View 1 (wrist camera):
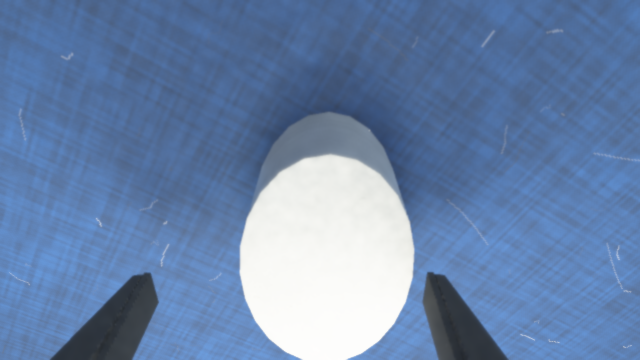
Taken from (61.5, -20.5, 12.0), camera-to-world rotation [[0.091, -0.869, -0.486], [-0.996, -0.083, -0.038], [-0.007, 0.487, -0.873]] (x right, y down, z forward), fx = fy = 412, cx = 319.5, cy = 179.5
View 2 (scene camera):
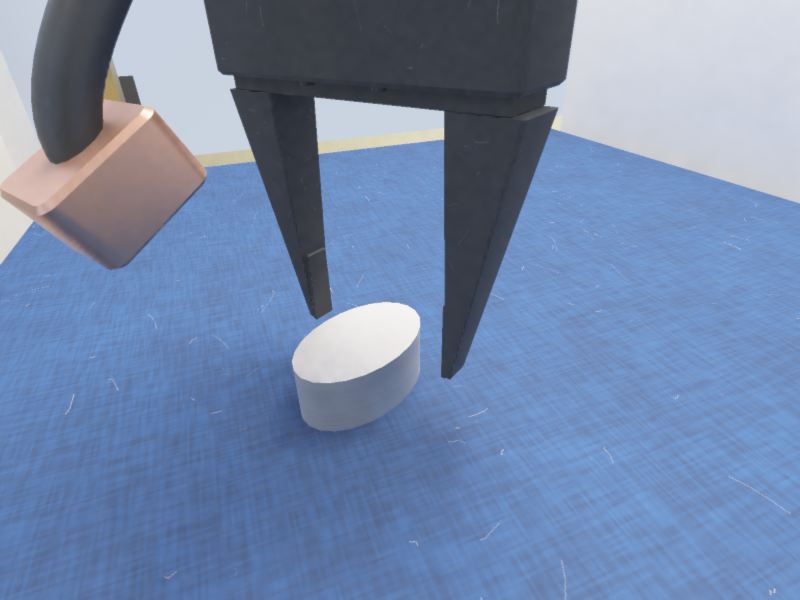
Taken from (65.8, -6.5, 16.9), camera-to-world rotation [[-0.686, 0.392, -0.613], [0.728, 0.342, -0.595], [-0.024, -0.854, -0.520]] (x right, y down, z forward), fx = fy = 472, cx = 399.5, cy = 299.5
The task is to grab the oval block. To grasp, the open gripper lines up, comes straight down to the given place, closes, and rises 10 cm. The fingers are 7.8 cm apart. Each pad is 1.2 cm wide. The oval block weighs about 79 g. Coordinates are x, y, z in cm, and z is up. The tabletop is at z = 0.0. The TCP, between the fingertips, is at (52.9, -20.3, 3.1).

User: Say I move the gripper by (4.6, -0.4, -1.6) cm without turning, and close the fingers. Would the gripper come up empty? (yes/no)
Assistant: yes

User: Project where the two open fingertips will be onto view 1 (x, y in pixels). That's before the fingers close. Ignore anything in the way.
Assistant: (175, 119) and (464, 118)

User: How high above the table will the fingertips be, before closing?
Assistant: 1.5 cm
